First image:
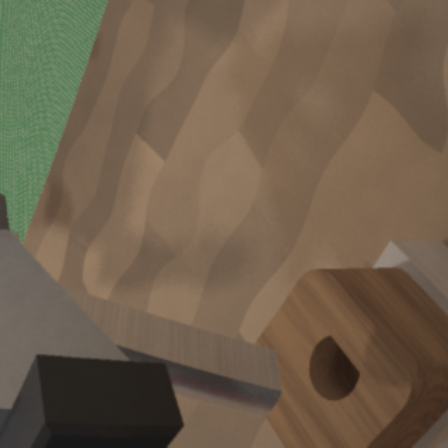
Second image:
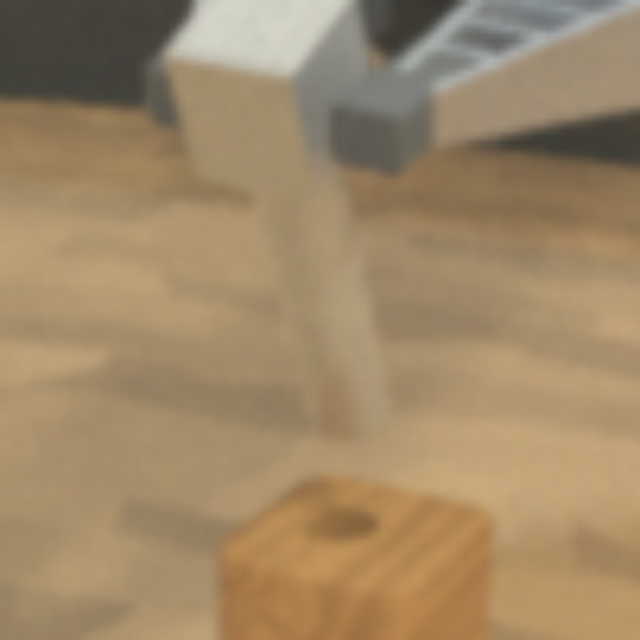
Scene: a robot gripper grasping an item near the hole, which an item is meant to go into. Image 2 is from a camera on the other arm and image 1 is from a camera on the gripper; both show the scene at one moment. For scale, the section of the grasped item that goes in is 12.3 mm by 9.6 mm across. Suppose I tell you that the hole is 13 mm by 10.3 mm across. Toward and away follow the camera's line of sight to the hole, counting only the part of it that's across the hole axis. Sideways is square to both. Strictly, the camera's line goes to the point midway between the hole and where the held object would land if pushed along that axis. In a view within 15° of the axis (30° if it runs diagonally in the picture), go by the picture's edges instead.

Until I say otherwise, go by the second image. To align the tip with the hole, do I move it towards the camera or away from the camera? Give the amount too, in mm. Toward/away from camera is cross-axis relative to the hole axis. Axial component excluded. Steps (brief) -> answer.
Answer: The second image: tip at (347, 410), hole at (338, 523)
The first image: tip at (268, 383), hole at (334, 367)
Let g be the gap along the axis, d the offset away from the second image's camera, and s the offset to the right in the second image
s ≈ 1.1 mm
In the second image it looks 16.6 mm out along the axis: 0.91 g + 0.41 d = 16.6
In the first image it looks 11.8 mm out along the axis: 0.6 g - 0.71 d + 0.37 s = 11.8
Solving: g = 18.4 mm, d = -0.5 mm
So: away, 0.5 mm
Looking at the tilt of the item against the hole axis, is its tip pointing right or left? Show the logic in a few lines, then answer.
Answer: Tip at (347, 410)
50 mm back along its center line: (290, 155)
If it were straight, that would be at (355, 75)
The difference has a component of 61.3 px left
At about 7.6 px/mm, that's 61.3 / 7.6 = 8.1 mm
Its tail end leans asin(8.1 / 50) = 9° that way, so its tip points right
So: right
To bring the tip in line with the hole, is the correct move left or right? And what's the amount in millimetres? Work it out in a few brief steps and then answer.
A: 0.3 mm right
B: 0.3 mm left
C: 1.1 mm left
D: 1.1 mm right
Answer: Tip at (347, 410), hole at (338, 523)
Gap along the axis ≈ 18.5 mm
Pushed straight in, it lands at (345, 524)
Its miss has a component of 7.2 px right
Scale that way ≈ 6.66 px/mm
Offset = 7.2 / 6.66 = 1.1 mm
So: C
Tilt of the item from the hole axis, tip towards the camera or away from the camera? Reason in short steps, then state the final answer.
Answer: If it were straight, the item would be seen about 69° from end-on
It's seen about 42° from end-on
Its tail end leans 69 - 42 = 27° towards the camera, so its tip points away from the camera
So: away
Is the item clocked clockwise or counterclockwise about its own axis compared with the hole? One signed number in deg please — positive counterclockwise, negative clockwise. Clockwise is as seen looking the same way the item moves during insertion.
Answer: -2
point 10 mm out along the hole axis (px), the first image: (302, 373)
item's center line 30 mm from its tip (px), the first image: (112, 338)
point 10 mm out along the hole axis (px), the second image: (339, 462)
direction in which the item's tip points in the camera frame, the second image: [0.14, 0.49, 0.86]
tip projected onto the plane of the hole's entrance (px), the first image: (330, 372)
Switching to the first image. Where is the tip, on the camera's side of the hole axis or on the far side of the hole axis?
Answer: far side
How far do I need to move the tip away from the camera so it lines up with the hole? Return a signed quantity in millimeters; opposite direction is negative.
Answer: -0.9
